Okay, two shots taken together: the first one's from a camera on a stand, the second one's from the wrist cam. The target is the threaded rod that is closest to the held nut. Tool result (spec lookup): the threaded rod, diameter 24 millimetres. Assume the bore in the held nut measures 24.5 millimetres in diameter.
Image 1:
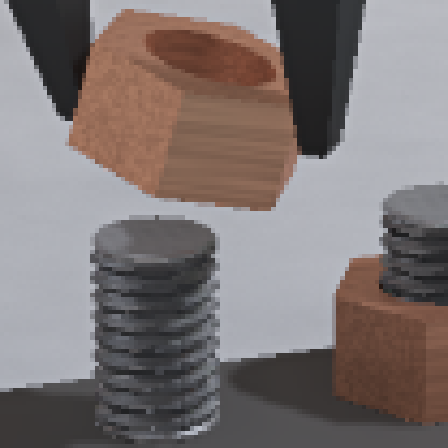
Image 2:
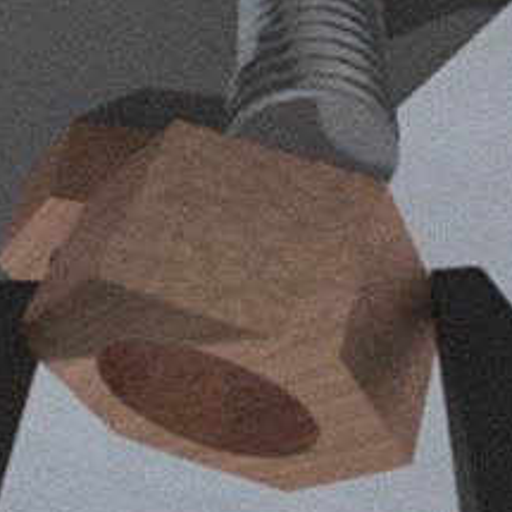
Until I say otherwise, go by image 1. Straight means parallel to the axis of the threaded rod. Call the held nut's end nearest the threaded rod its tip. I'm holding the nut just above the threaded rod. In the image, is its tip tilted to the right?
No
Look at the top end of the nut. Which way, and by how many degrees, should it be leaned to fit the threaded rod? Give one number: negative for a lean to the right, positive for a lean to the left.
+15°
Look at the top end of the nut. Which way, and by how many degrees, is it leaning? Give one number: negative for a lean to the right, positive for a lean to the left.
-15°
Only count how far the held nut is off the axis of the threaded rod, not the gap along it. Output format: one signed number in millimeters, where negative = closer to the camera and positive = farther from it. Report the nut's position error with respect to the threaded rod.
-2.6
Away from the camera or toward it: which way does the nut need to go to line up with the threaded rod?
away
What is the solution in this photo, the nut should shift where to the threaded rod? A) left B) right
A
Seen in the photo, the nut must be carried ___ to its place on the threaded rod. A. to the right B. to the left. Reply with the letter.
B
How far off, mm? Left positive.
-5.2 mm
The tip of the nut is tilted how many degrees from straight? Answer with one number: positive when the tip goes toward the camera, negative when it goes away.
-4°
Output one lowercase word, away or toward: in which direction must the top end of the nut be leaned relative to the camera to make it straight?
away
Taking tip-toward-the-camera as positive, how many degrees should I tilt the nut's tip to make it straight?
4 degrees
